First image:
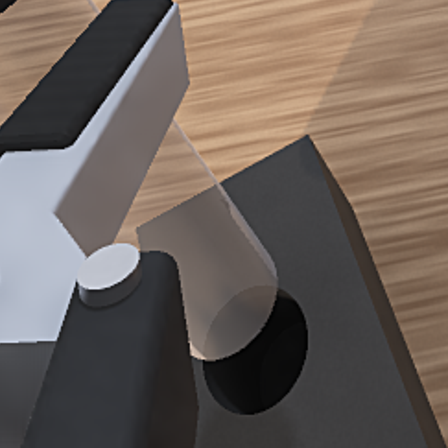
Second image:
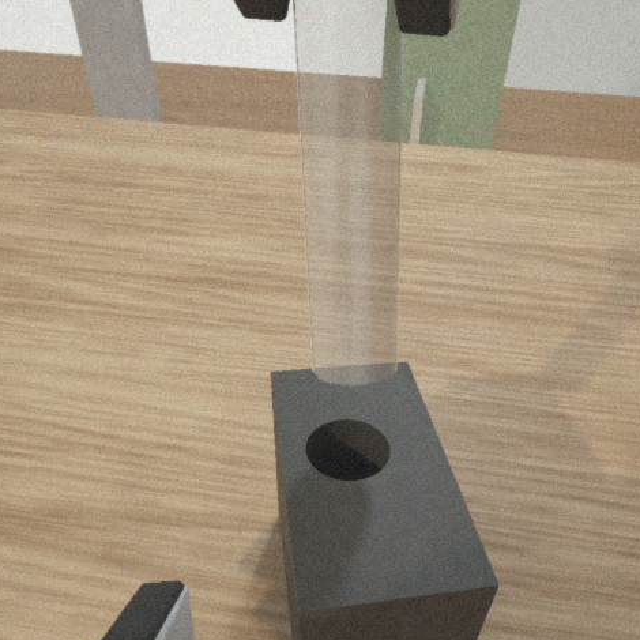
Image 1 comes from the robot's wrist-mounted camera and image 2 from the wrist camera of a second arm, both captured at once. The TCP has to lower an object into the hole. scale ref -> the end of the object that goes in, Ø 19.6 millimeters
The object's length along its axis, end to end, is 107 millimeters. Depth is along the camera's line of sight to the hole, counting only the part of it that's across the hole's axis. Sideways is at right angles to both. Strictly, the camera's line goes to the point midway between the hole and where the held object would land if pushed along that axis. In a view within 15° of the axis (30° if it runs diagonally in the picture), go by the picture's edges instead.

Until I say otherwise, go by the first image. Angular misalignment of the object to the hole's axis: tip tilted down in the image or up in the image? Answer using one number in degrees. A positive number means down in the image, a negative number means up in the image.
8

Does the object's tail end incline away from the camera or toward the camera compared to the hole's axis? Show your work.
Tip at (227, 300)
50 mm back along its center line: (113, 158)
If it were straight, that would be at (134, 237)
The difference has a component of 66.2 px away from the camera
At about 6.06 px/mm, that's 66.2 / 6.06 = 10.9 mm
Its tail end leans asin(10.9 / 50) = 13° that way, so its tip points toward the camera
So: Away

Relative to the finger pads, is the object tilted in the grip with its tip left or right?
Right

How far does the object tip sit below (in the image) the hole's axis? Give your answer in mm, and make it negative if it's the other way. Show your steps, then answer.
Tip at (227, 300), hole at (255, 347)
Gap along the axis ≈ 20.9 mm
Pushed straight in, it lands at (255, 318)
Its miss has a component of 24.5 px up in the image
Scale that way ≈ 6.12 px/mm
Offset = 24.5 / 6.12 = 4.0 mm
So: -4.0

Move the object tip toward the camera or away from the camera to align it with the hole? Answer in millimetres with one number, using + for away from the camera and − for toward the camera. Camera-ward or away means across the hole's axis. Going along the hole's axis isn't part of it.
-2.9

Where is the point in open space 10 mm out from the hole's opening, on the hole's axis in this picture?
(242, 340)

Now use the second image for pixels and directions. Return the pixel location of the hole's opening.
(347, 448)

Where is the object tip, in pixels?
(354, 371)

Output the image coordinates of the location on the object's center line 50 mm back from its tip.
(350, 132)

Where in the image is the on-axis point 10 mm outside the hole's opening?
(349, 419)

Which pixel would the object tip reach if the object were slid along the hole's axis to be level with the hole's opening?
(350, 434)

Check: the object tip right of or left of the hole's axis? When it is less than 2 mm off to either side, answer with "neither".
neither
